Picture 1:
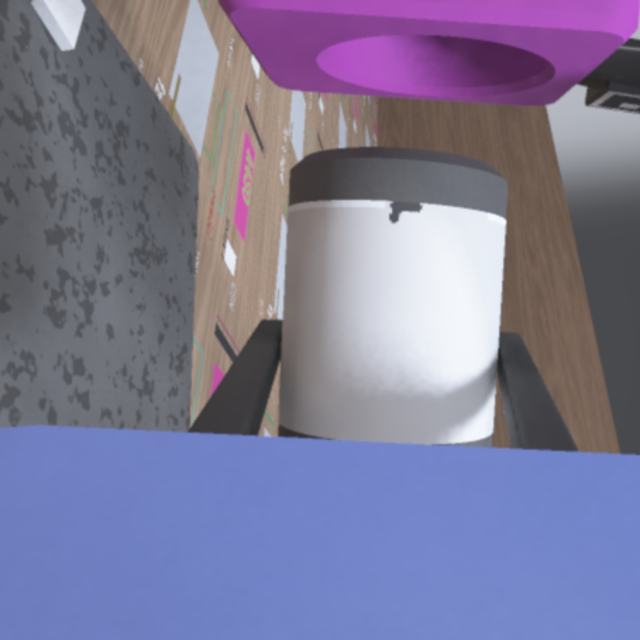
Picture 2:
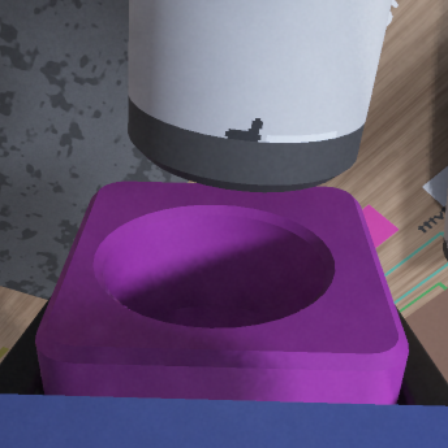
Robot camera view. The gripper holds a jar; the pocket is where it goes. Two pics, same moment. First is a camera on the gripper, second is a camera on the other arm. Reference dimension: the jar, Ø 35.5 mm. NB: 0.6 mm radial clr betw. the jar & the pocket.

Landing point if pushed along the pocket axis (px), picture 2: [238, 242]
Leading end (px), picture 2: [241, 149]
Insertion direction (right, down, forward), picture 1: [0.05, -0.99, -0.13]
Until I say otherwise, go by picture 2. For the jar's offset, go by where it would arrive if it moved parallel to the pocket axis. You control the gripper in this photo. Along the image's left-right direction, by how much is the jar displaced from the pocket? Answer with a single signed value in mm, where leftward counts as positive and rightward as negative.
-4 mm
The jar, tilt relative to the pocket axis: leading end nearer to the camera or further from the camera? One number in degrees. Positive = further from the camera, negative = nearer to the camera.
0
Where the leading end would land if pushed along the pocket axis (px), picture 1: [405, 62]
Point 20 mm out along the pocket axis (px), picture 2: [216, 140]
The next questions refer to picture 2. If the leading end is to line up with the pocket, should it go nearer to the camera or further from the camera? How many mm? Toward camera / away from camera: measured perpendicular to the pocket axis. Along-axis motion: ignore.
Nearer, 5 mm
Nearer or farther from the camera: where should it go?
nearer
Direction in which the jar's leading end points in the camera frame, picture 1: [0.06, -1.00, -0.06]
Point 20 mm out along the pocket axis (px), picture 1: [428, 192]
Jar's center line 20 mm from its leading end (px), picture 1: [393, 290]
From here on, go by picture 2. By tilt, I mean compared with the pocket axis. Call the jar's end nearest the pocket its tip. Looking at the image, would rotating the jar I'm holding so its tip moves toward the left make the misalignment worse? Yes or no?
Yes
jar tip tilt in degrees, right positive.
-4
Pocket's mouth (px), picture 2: [214, 257]
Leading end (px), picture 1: [399, 168]
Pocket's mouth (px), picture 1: [435, 70]
